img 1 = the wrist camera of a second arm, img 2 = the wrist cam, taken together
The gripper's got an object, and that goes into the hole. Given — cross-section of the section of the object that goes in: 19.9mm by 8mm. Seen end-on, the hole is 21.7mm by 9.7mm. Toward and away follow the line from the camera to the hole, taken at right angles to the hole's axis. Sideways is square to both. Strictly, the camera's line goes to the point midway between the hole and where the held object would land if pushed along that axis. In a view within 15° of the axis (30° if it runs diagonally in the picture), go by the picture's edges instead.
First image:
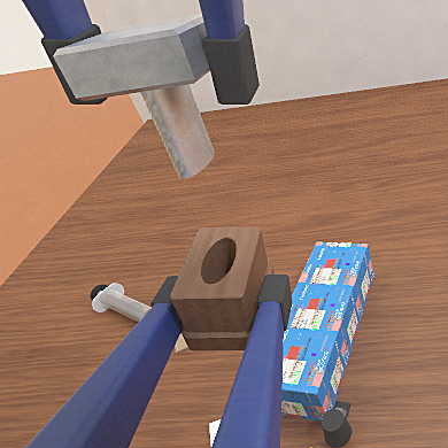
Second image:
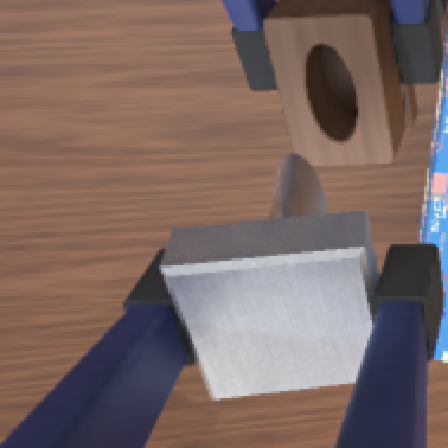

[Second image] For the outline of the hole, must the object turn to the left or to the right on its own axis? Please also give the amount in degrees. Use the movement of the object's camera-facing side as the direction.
Left, 2°
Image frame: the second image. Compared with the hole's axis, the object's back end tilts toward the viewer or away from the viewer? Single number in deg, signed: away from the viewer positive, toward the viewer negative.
1
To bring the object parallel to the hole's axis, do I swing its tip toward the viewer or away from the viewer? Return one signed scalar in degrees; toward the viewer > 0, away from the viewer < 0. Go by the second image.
-1
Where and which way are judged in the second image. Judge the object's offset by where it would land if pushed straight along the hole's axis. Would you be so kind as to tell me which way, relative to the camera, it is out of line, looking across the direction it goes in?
Away from the camera
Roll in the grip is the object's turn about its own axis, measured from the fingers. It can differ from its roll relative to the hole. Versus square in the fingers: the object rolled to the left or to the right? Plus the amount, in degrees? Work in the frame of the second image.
0°
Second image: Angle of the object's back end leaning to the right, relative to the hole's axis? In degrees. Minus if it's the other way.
10
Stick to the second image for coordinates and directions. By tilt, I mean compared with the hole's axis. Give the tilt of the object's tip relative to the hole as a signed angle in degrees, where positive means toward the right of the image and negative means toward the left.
-10°
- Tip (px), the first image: (197, 163)
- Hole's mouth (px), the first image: (218, 258)
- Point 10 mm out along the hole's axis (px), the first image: (210, 233)
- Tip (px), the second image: (302, 199)
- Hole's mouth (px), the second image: (331, 95)
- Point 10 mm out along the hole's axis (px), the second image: (319, 117)
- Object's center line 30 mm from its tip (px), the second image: (285, 318)
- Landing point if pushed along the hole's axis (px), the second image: (339, 124)
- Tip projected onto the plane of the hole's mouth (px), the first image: (222, 245)
